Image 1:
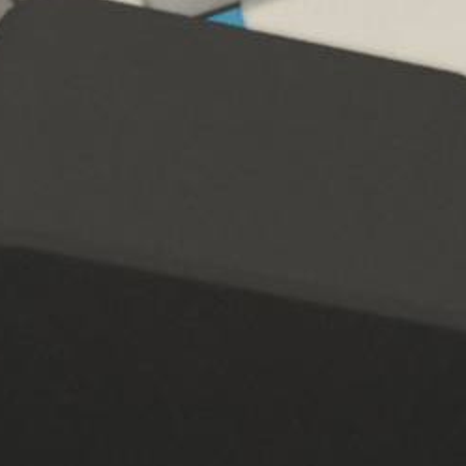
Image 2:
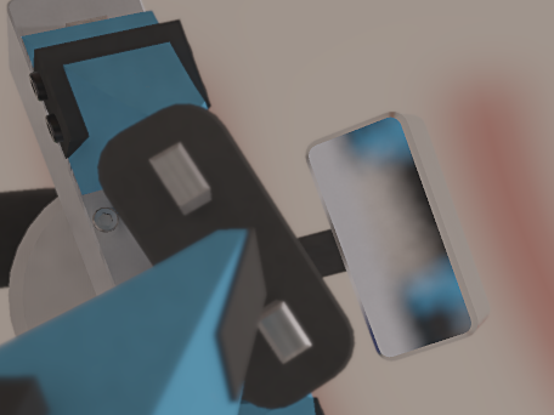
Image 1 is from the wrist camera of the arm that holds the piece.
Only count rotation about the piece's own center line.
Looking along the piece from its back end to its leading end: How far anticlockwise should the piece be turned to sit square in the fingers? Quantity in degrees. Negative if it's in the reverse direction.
+13
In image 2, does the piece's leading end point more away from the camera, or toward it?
Toward
